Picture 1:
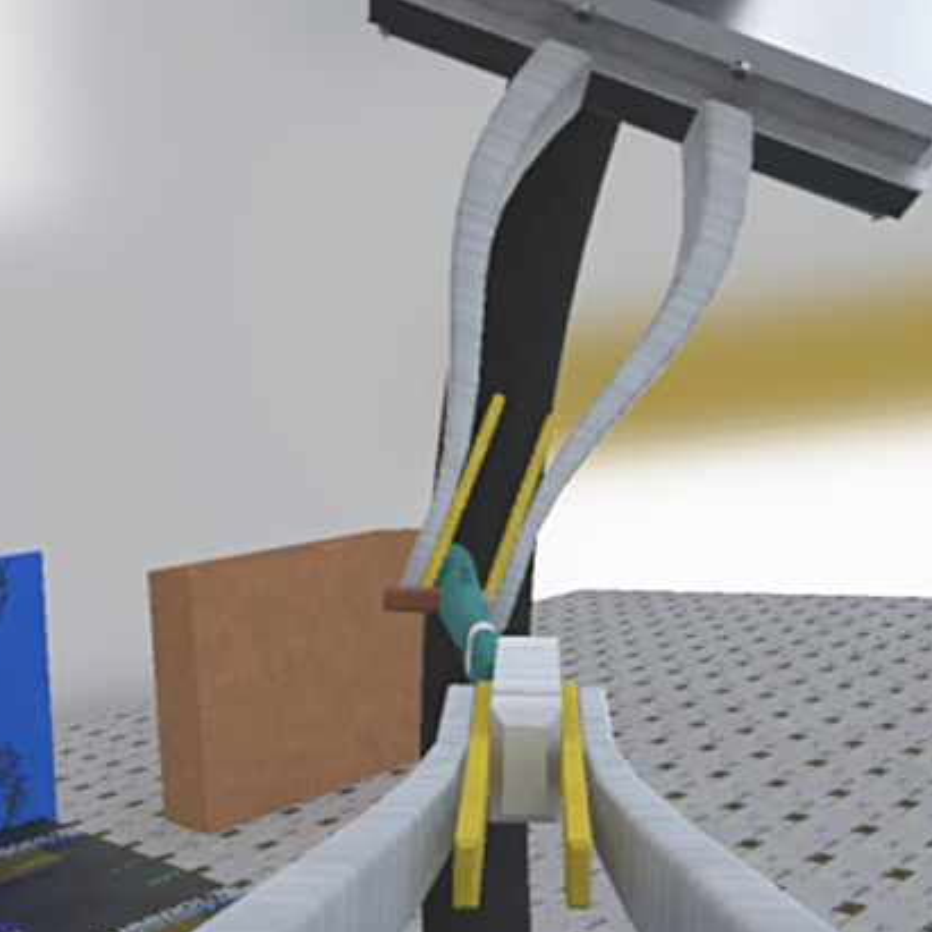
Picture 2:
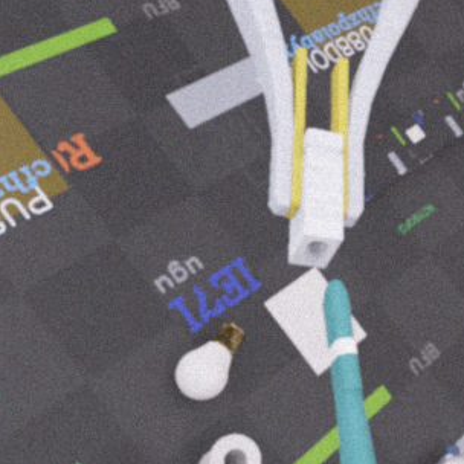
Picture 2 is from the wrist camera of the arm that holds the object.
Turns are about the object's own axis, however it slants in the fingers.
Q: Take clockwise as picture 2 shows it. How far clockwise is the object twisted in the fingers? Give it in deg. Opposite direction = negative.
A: 17
